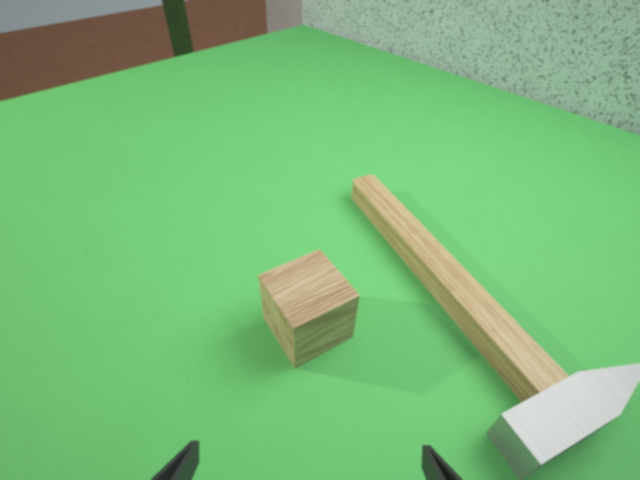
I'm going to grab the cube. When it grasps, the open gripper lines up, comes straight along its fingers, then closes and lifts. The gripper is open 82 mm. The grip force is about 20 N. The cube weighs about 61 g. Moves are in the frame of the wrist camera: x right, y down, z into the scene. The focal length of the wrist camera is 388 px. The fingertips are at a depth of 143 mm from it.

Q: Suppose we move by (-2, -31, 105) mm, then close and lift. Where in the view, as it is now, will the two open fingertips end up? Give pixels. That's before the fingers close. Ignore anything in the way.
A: (248, 312) and (376, 315)

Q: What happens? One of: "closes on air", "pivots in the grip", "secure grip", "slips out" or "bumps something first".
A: slips out

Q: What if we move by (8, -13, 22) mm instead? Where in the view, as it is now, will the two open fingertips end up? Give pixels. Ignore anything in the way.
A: (235, 392) and (428, 396)

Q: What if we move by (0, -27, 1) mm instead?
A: (200, 376) and (420, 380)
